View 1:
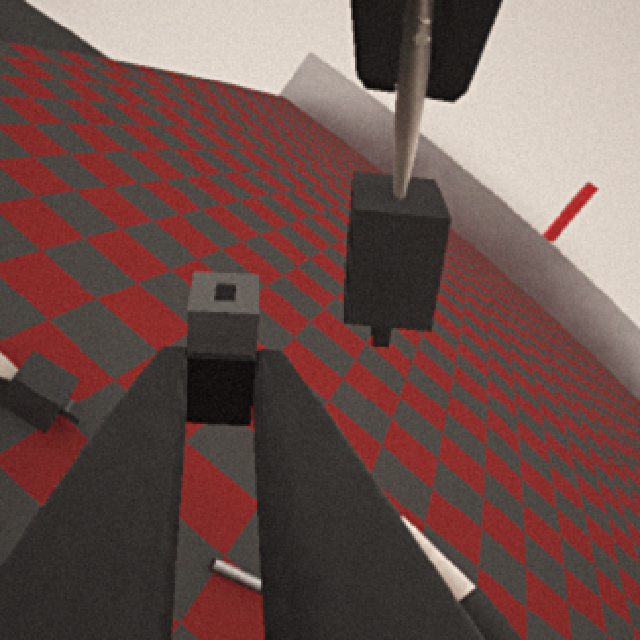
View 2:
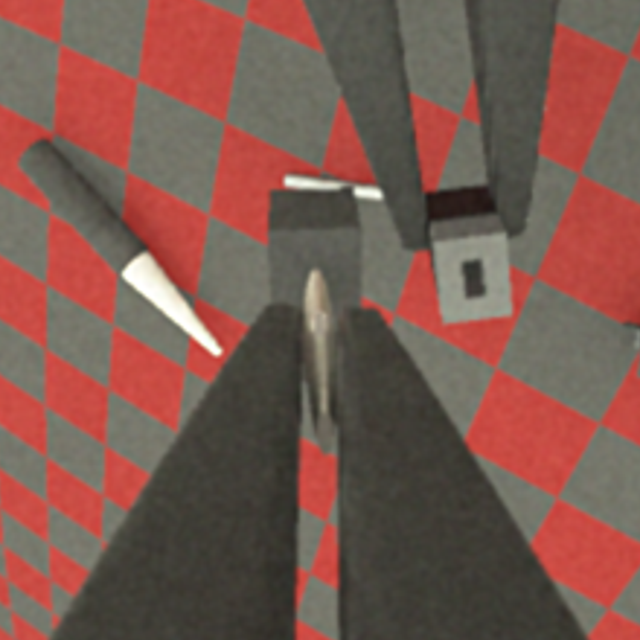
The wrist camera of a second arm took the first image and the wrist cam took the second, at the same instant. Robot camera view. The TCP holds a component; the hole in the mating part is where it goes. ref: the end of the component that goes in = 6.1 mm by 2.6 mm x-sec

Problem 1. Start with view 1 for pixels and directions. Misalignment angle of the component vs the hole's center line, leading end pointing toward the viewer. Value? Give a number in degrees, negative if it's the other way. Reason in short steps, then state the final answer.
If it were straight, the component would be seen about 61° from end-on
It's seen about 59° from end-on
Its tail end leans 61 - 59 = 2° toward the viewer, so its leading end points away from the viewer
So: -2
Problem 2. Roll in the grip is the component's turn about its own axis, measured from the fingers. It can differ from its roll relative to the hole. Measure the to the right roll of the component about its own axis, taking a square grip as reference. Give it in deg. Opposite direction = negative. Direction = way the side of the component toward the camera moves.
4
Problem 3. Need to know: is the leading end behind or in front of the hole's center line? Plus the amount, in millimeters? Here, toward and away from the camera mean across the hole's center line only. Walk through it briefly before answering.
View 1: leading end at (379, 337), hole at (225, 291)
View 2: leading end at (312, 224), hole at (474, 279)
Let g be the gap along the axis, d the offset away from view 1's camera, and s the offset to the right in view 1
s ≈ 26.0 mm
In view 1 it looks -6.0 mm out along the axis: 0.89 g + 0.44 d - 0.06 s = -6.0
In view 2 it looks -15.6 mm out along the axis: 0.46 g + 0.85 d - 0.25 s = -15.6
Solving: g = 0.4 mm, d = -10.9 mm
So: in front, 10.9 mm
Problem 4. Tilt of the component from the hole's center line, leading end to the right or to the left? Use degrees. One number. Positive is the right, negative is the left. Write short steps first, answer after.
Leading end at (379, 337)
30 mm back along its center line: (403, 152)
If it were straight, that would be at (411, 151)
The difference has a component of 8.0 px to the left
At about 7.22 px/mm, that's 8.0 / 7.22 = 1.1 mm
Its tail end leans asin(1.1 / 30) = 2° that way, so its leading end points to the right
So: 2
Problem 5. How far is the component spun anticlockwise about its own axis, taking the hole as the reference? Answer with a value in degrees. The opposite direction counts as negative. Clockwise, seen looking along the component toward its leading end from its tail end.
-7
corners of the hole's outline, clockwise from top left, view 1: (216, 282), (235, 283), (234, 301), (213, 300)
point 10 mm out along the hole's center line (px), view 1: (227, 237)
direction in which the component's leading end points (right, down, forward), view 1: [-0.04, 0.82, 0.58]
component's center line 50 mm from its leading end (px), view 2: (322, 385)
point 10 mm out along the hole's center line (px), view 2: (482, 307)
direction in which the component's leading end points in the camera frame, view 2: [-0.11, -0.47, 0.87]
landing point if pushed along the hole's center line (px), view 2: (312, 224)
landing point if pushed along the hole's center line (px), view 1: (379, 339)
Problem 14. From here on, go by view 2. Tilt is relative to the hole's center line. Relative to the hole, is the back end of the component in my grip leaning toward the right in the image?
Yes
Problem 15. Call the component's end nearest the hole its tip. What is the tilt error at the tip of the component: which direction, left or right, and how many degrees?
Left, 2°
